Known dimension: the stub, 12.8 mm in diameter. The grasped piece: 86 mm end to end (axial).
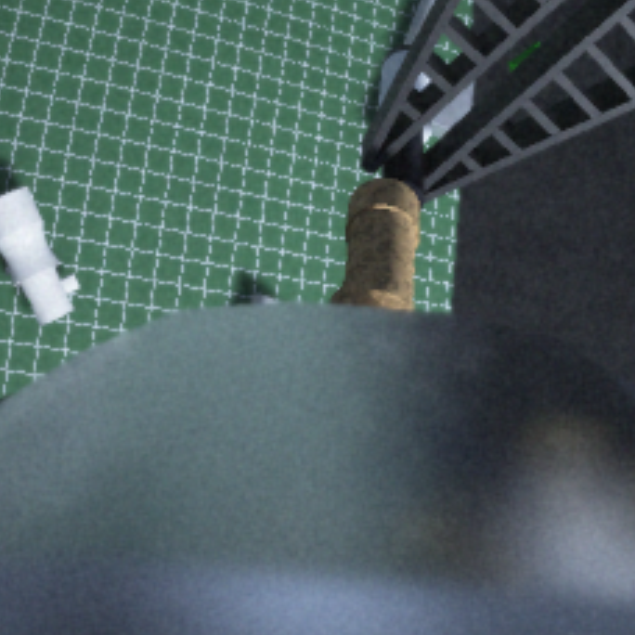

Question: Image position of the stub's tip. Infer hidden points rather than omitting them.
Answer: [401, 203]
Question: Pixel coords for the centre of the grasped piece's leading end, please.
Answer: [384, 207]
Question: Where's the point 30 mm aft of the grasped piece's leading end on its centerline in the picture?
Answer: [378, 281]
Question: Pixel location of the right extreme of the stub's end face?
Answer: [418, 204]
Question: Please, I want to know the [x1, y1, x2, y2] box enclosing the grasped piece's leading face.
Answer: [348, 177, 419, 236]
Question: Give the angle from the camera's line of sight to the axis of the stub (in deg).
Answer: 32°
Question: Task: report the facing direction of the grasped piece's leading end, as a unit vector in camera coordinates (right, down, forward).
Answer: [0.00, -0.60, 0.80]
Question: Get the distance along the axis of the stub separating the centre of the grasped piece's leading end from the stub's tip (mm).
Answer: 26.2 mm
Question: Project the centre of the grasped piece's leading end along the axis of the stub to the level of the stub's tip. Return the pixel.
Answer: [387, 156]
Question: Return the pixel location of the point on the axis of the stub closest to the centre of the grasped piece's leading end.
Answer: [400, 258]
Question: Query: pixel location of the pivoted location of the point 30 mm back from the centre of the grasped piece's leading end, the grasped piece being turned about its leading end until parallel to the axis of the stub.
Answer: [379, 281]
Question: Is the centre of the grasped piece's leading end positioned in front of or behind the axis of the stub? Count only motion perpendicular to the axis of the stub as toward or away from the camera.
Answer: In front
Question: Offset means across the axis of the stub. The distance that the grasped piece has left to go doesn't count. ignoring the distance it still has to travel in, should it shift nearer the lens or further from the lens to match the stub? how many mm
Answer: further from the lens, 15.2 mm
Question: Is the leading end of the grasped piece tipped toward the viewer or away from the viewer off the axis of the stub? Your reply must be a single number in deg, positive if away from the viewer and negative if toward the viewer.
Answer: 0
